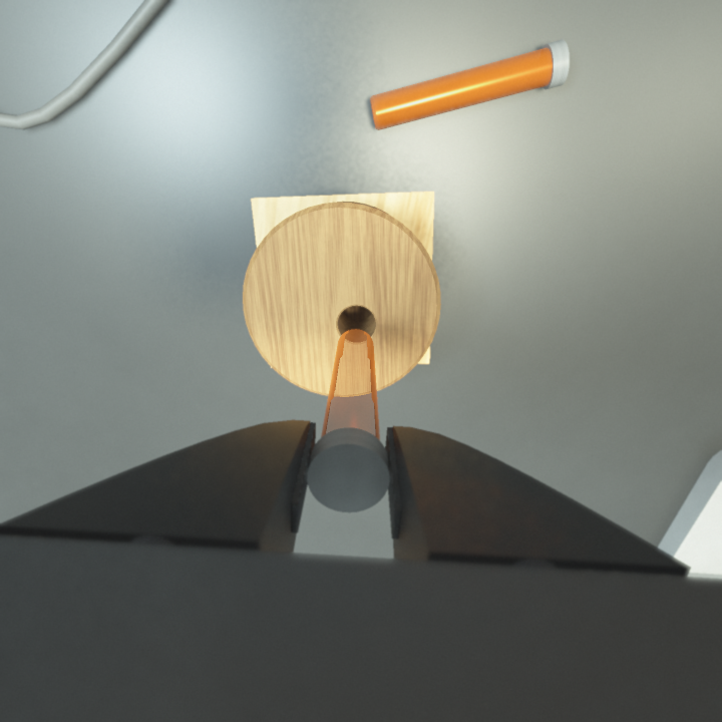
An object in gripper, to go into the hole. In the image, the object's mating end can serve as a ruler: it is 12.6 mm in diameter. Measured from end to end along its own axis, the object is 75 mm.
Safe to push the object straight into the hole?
Yes. It's lined up and straight, so push it straight in.
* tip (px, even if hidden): (355, 345)
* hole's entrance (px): (356, 324)
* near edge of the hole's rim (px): (357, 305)
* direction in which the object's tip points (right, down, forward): [0.02, -0.36, 0.93]
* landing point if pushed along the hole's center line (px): (356, 325)
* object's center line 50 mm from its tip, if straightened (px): (351, 414)
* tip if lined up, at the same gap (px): (355, 344)
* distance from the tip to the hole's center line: 0.4 mm
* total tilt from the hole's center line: 0 degrees
